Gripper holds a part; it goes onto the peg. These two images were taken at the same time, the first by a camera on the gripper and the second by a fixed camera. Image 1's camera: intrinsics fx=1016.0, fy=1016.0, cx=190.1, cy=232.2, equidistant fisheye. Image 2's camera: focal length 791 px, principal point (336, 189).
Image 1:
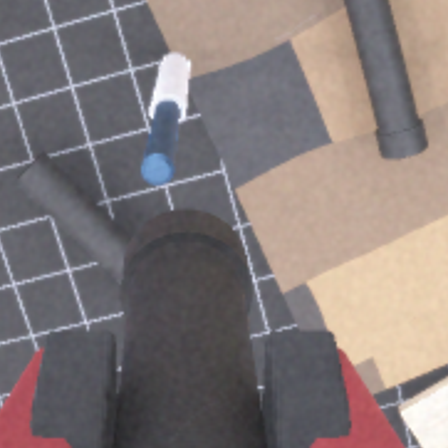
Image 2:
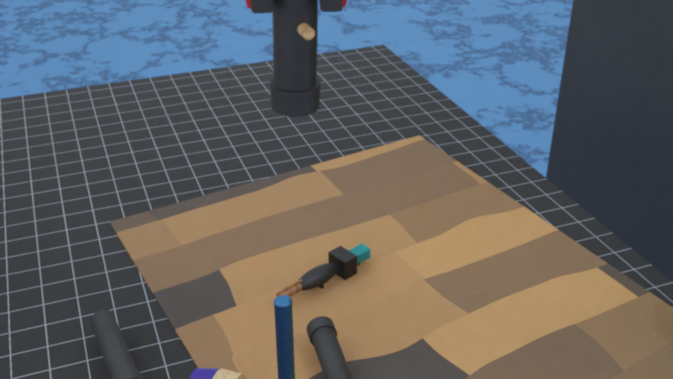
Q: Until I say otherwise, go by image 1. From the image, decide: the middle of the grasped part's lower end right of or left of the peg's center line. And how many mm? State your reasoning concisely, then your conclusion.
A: Leading end at (185, 267), peg at (157, 170)
Gap along the axis ≈ 69.3 mm
Pushed straight on, it lands at (192, 136)
Its miss has a component of 35.1 px right
Scale that way ≈ 5.34 px/mm
Offset = 35.1 / 5.34 = 6.6 mm
So: Right, 6.6 mm
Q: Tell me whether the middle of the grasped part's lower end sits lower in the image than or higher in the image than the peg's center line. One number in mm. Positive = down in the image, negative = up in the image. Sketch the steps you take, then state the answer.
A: Leading end at (185, 267), peg at (157, 170)
Gap along the axis ≈ 69.3 mm
Pushed straight on, it lands at (192, 136)
Its miss has a component of 34.0 px up in the image
Scale that way ≈ 5.17 px/mm
Offset = 34.0 / 5.17 = 6.6 mm
So: -6.6
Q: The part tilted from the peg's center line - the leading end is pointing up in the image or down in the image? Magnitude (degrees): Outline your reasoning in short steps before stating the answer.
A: Leading end at (185, 267)
30 mm back along its center line: (188, 387)
If it were straight, that would be at (180, 379)
The difference has a component of 8.6 px down in the image
At about 9.44 px/mm, that's 8.6 / 9.44 = 0.9 mm
Its tail end leans asin(0.9 / 30) = 2° that way, so its leading end points up in the image
So: Up, 2°
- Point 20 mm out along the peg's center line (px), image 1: (152, 201)
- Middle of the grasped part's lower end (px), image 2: (295, 106)
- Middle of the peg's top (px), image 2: (282, 299)
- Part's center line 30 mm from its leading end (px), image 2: (295, 11)
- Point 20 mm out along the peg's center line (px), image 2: (280, 251)
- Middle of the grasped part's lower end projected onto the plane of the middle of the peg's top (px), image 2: (300, 286)
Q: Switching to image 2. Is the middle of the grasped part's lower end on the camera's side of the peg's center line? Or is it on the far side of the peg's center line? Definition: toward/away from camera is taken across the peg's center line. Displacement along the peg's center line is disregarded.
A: Far side
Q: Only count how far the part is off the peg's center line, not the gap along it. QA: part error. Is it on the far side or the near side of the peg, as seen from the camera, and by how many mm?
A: Far side, 6.7 mm
